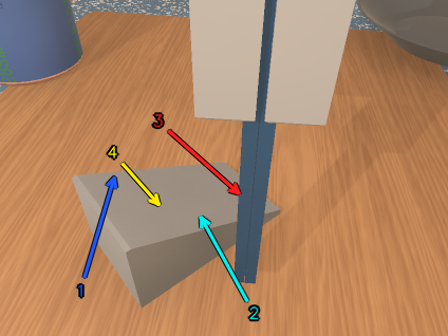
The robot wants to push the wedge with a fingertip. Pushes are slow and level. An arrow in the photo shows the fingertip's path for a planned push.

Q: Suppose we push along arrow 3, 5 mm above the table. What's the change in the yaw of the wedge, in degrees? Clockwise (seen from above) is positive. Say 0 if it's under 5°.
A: 32
